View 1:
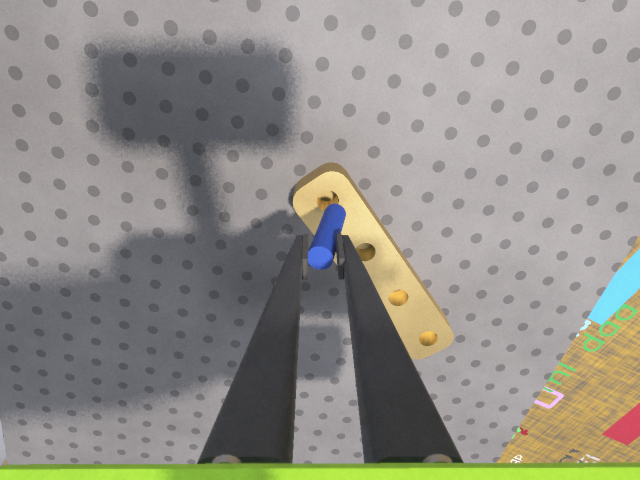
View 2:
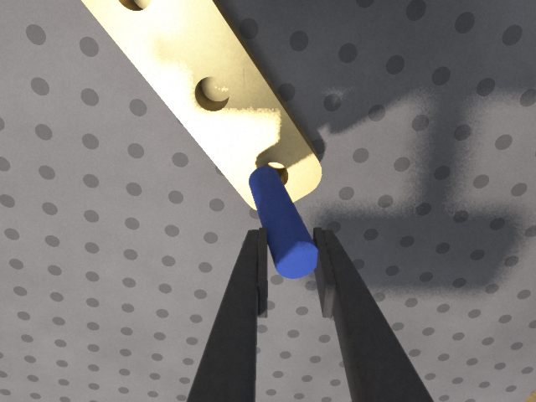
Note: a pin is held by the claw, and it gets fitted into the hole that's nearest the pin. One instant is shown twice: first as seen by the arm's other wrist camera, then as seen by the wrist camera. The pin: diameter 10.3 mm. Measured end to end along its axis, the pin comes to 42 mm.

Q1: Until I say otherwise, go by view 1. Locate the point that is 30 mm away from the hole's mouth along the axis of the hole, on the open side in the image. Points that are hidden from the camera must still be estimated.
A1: (329, 227)

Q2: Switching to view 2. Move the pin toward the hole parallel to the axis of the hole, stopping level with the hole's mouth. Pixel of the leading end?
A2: (264, 169)

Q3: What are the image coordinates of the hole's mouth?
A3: (273, 176)

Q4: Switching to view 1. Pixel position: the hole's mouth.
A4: (327, 200)

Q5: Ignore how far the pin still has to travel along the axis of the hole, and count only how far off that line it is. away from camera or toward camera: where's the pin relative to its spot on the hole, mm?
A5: away from camera, 3 mm

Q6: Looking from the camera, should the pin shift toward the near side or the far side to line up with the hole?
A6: Near side

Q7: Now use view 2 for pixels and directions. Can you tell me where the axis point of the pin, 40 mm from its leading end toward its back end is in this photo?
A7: (294, 254)

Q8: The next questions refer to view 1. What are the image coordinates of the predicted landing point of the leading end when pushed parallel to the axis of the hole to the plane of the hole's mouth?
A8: (334, 206)

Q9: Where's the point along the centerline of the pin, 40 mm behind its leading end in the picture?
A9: (320, 255)

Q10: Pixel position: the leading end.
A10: (335, 213)

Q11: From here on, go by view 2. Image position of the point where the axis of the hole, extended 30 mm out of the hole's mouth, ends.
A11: (275, 222)

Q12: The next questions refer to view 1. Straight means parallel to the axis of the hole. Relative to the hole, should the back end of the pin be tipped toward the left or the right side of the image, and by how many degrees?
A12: Toward the right side, 10 degrees

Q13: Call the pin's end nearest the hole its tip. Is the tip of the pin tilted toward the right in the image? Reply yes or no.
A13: yes

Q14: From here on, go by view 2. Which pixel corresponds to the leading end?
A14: (264, 180)

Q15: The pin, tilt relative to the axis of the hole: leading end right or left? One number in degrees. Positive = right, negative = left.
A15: -10
